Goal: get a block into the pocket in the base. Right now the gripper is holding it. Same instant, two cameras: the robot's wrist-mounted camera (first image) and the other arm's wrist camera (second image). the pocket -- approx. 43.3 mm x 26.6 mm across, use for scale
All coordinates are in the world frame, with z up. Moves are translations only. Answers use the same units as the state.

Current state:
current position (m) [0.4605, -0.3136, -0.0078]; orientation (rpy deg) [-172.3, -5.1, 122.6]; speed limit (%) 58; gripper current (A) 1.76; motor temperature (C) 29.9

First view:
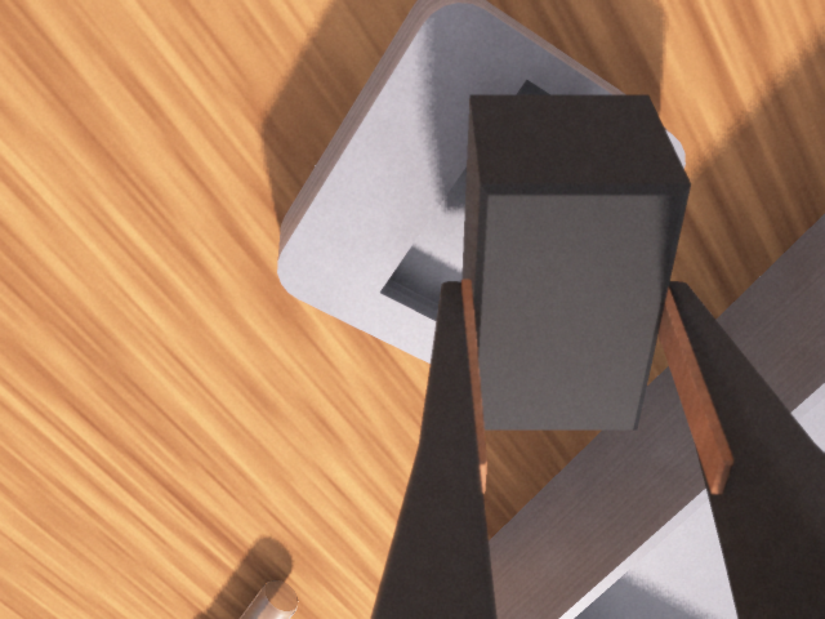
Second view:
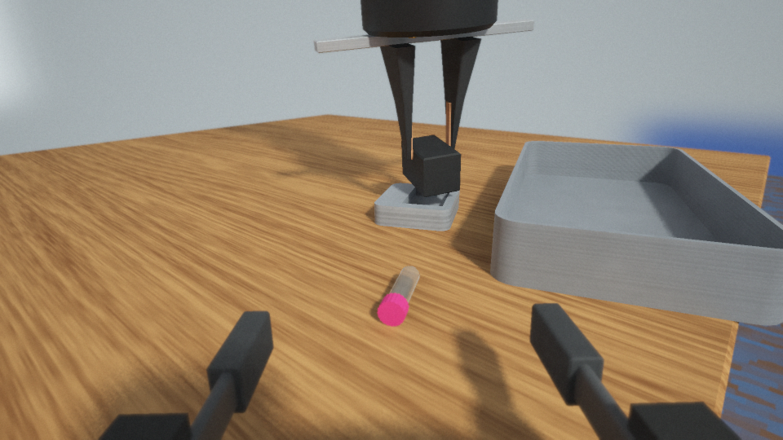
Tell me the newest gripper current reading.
1.76 A
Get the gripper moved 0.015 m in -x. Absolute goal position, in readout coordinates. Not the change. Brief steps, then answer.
Now at [0.4605, -0.3136, -0.0078]
Move by [-0.0150, 0.0000, 0.0000]
x: 0.4605 - 0.0150 = 0.4455
y: -0.3136 + 0.0000 = -0.3136
z: -0.0078 + 0.0000 = -0.0078
=> [0.4455, -0.3136, -0.0078]
